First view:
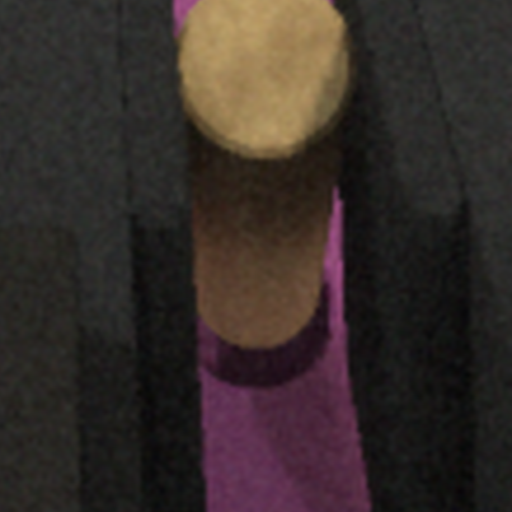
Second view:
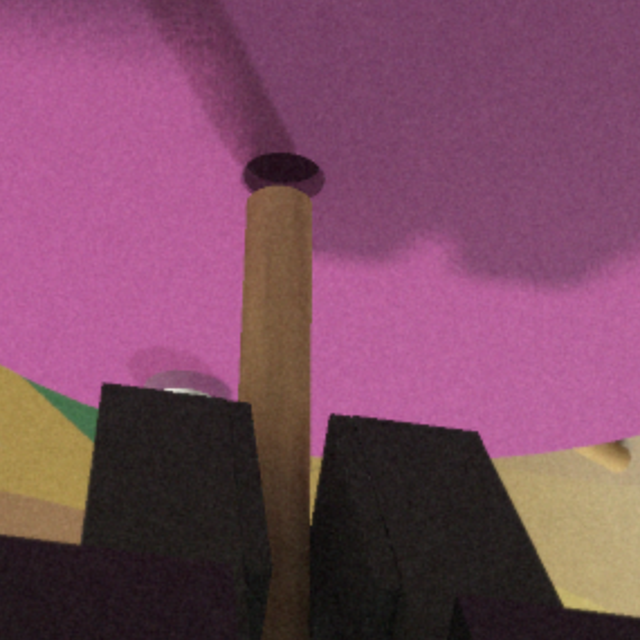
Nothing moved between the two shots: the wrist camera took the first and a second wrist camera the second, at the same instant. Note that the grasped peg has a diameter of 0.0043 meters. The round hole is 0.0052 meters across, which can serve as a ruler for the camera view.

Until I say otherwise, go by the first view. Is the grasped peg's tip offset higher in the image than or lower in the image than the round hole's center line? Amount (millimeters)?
Higher, 1 mm

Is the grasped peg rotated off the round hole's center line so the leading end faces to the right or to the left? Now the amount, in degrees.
Right, 1.1°

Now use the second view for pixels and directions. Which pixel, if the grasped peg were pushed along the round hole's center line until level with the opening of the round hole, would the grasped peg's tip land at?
(280, 183)

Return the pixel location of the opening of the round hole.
(282, 178)

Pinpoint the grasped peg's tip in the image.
(279, 203)

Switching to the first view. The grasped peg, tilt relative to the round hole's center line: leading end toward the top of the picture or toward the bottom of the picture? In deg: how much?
0.0°

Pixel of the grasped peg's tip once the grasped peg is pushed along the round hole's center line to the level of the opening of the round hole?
(253, 287)

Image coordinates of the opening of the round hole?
(253, 306)

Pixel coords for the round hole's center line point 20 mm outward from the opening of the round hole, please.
(272, 198)

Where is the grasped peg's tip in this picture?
(254, 280)

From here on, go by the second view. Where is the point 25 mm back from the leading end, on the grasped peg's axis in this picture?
(269, 582)

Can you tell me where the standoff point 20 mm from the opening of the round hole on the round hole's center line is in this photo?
(269, 462)

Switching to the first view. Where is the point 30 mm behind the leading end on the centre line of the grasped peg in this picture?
(263, 85)
